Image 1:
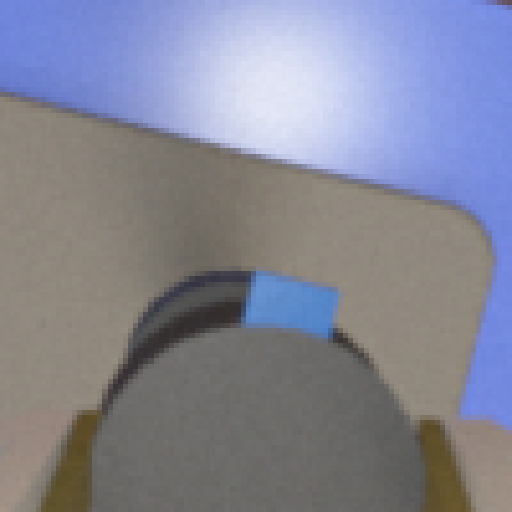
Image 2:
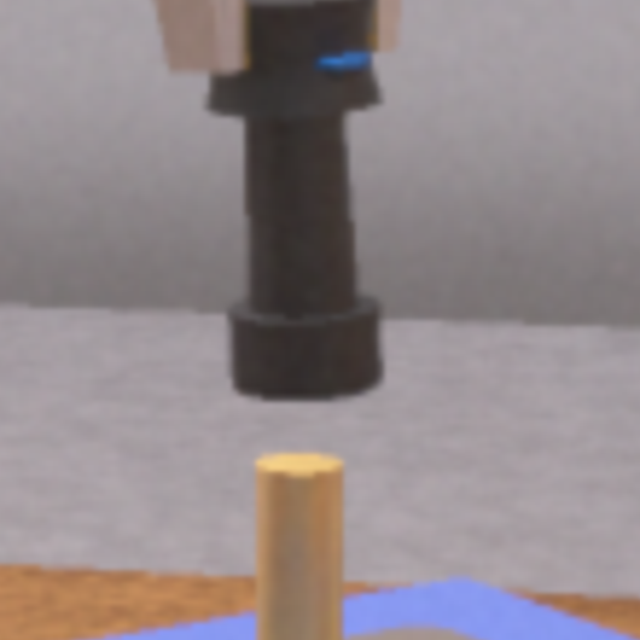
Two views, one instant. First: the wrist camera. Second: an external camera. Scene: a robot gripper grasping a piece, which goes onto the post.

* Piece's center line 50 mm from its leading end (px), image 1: (252, 478)
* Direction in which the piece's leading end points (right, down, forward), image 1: [-0.06, -0.06, 1.00]
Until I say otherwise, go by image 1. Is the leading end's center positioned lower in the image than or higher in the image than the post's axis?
Higher
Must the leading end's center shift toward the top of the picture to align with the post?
No
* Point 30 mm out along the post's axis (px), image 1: (186, 453)
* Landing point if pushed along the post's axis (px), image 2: (307, 472)
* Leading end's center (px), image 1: (229, 375)
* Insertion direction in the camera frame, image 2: [0.01, 0.99, 0.11]
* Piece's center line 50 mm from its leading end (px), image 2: (290, 30)
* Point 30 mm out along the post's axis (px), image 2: (299, 254)
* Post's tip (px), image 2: (299, 463)
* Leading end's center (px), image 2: (307, 383)
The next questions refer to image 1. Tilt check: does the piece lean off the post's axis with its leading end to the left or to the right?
Left
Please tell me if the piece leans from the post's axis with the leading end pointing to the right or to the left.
Left
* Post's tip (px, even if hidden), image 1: (200, 401)
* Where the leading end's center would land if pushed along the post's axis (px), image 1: (232, 358)
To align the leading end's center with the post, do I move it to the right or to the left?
Left
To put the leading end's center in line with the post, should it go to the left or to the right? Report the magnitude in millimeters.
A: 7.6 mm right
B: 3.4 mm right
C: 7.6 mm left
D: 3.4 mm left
D
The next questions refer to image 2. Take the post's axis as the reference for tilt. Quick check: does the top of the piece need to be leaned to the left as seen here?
No.
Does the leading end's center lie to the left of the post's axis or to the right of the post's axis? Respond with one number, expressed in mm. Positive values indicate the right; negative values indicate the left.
1.2
